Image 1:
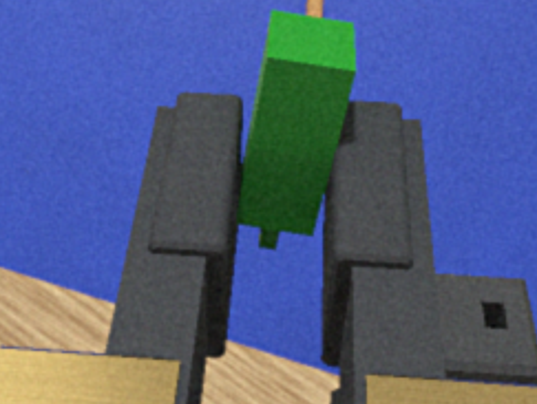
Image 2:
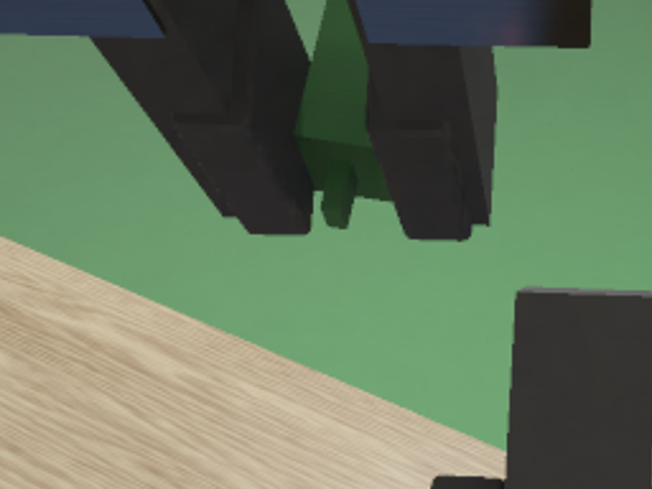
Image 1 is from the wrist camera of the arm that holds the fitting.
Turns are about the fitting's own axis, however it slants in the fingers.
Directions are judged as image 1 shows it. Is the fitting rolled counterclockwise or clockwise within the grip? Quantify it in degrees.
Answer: 0 degrees
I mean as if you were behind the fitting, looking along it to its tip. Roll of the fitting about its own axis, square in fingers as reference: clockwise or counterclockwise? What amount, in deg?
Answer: 0 degrees
